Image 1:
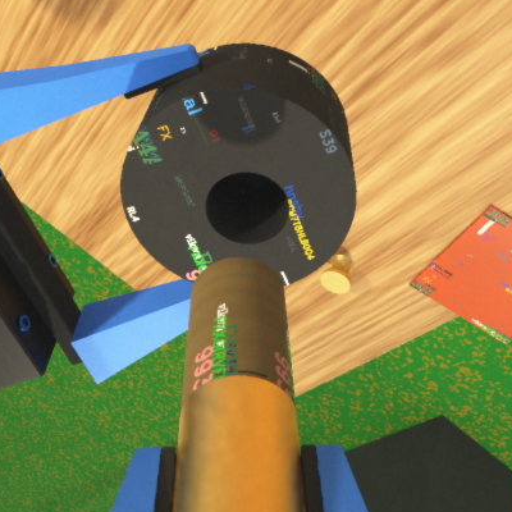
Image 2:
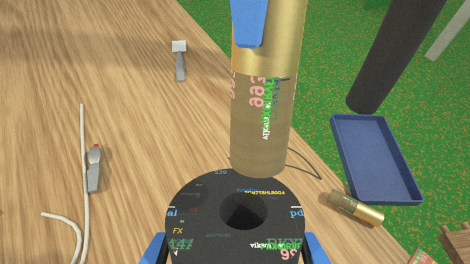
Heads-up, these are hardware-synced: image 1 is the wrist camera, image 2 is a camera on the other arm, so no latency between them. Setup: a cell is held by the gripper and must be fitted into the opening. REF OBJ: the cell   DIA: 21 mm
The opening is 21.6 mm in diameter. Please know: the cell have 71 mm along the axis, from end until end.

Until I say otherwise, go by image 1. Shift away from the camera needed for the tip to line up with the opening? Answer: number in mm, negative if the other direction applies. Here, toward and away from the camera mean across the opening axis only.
-5.1
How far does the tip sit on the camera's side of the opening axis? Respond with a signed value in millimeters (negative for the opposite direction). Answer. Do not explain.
-5.1
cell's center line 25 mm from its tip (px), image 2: (261, 99)
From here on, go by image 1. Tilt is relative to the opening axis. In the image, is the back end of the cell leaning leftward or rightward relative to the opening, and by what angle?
Rightward, 5°
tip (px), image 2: (257, 162)
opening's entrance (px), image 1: (247, 209)
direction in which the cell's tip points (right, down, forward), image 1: [-0.03, -0.45, 0.89]
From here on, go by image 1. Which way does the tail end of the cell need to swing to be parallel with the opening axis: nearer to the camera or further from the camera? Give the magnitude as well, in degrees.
1° further
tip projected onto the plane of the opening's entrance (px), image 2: (254, 213)
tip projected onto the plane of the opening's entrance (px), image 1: (246, 225)
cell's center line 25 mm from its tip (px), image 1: (238, 376)
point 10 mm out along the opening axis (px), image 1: (244, 230)
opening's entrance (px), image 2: (243, 209)
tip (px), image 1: (237, 294)
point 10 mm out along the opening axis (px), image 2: (243, 193)
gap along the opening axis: 28.1 mm
